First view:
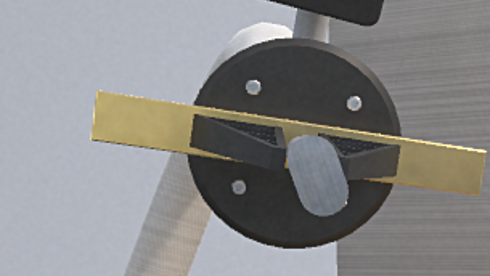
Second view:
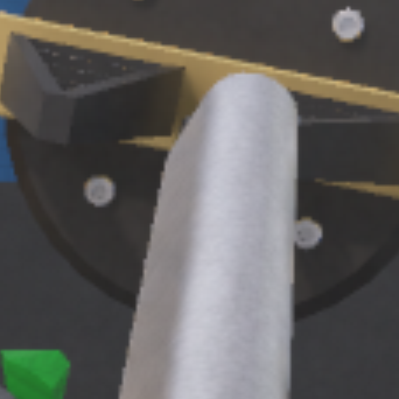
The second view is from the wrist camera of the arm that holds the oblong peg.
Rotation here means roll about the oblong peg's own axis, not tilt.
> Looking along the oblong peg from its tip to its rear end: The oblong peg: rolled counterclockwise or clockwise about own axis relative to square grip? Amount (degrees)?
Counterclockwise, 27°
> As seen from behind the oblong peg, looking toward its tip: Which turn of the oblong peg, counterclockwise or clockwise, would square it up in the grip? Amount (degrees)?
Counterclockwise, 27°
